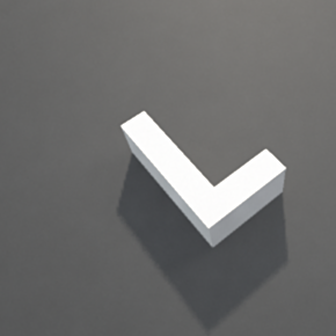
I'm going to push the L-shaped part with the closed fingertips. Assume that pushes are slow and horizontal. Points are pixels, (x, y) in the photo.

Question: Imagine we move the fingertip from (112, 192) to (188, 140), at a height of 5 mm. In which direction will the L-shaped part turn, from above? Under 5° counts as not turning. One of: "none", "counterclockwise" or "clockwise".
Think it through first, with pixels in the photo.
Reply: In the photo, it goes mostly right.
The center of mass is at (199, 181). Projected to the push's height, it's at (201, 188).
The push's line passes above the center of mass.
Pushing right, above the center of mass, turns it clockwise.
Answer: clockwise
